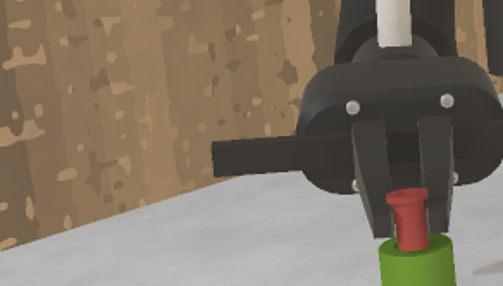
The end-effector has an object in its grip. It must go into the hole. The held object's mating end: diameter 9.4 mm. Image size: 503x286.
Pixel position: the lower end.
(413, 246)

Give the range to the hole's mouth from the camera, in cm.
37.4 cm

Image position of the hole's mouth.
(415, 244)

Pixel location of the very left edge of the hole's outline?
(396, 246)

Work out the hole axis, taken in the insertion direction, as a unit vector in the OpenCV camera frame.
[0.07, 0.98, 0.19]

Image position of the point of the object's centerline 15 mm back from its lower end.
(407, 198)

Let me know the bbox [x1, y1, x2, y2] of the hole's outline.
[396, 238, 433, 250]

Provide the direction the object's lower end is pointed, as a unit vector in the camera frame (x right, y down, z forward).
[0.12, 0.99, 0.11]

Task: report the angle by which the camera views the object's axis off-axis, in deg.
76 degrees

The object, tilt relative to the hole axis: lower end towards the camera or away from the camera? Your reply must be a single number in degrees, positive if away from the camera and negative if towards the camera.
-5

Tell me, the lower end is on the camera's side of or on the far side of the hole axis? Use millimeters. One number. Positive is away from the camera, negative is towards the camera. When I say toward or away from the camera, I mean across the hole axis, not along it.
-5.4

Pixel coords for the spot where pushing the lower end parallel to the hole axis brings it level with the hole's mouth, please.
(414, 250)

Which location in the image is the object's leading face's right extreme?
(429, 244)
